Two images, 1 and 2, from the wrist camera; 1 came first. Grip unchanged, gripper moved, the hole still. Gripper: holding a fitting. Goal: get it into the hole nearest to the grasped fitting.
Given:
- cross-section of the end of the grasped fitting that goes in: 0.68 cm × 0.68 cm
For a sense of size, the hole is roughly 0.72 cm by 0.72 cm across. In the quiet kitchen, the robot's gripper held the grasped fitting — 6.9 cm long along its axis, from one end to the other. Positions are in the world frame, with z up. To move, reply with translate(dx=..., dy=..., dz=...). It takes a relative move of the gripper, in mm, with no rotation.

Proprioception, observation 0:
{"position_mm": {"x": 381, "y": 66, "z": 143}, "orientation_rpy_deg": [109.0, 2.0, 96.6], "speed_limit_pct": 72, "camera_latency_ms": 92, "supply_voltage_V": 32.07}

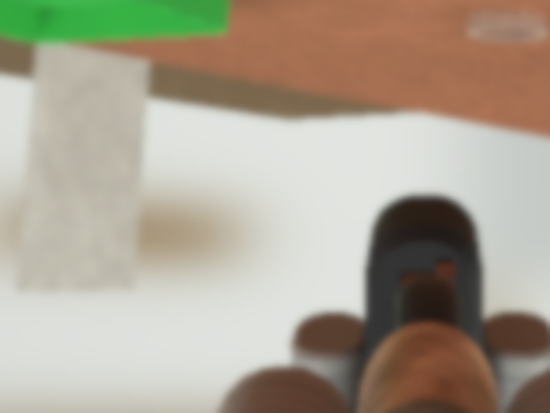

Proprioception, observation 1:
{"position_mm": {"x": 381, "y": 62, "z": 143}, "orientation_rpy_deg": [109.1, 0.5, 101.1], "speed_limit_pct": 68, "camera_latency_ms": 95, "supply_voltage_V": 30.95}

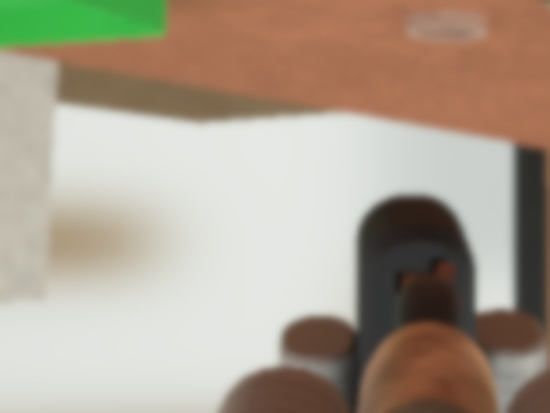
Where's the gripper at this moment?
{"x": 381, "y": 62, "z": 143}
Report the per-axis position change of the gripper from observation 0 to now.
{"x": 0, "y": -4, "z": 0}
